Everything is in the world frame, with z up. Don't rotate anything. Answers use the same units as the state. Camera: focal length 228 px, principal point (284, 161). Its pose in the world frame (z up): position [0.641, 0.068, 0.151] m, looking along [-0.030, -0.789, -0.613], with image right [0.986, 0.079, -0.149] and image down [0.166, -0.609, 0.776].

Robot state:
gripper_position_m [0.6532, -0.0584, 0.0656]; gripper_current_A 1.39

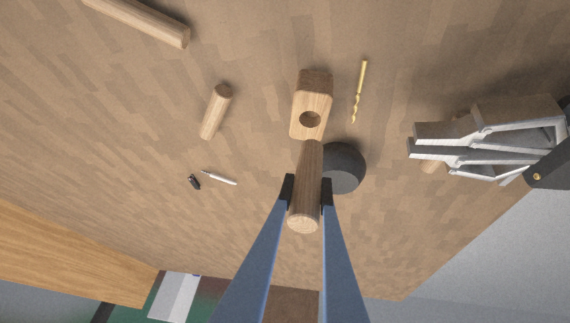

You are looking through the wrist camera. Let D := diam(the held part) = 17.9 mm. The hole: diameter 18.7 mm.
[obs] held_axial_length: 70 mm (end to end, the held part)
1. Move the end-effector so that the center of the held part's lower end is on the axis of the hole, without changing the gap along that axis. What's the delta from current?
[-0.0041, 0.0026, 0.0000]
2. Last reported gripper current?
1.39 A
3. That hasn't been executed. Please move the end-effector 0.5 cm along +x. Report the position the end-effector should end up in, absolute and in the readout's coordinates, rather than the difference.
[0.6582, -0.0584, 0.0656]
